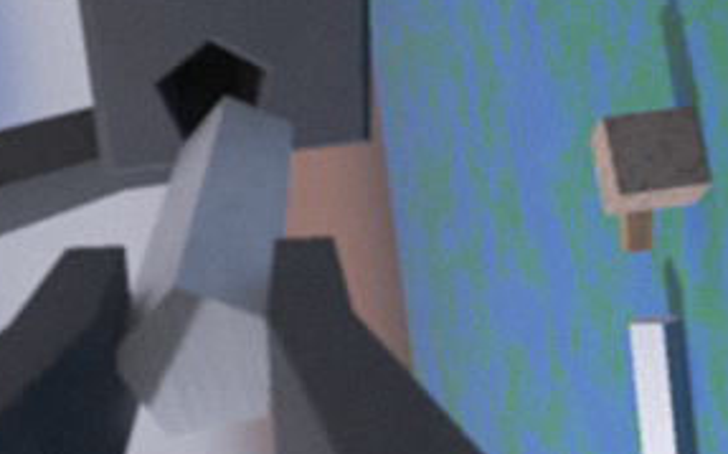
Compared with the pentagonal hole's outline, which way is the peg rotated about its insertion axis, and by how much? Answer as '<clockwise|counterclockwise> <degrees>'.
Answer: counterclockwise 11
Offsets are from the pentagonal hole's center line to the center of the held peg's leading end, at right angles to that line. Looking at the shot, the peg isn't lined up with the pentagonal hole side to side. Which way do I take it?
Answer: Left
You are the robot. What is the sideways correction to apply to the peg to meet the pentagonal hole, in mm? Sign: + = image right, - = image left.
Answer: -1.7 mm
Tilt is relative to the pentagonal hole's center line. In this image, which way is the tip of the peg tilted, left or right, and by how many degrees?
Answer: Right, 8 degrees
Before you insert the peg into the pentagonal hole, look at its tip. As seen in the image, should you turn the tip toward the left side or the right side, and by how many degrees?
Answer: The left side, 8 degrees
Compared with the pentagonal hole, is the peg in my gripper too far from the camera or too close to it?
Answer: It's too far from the camera.
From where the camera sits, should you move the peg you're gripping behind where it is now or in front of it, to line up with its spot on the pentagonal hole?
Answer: In front
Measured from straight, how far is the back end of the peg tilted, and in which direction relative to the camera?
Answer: 15°, toward the camera
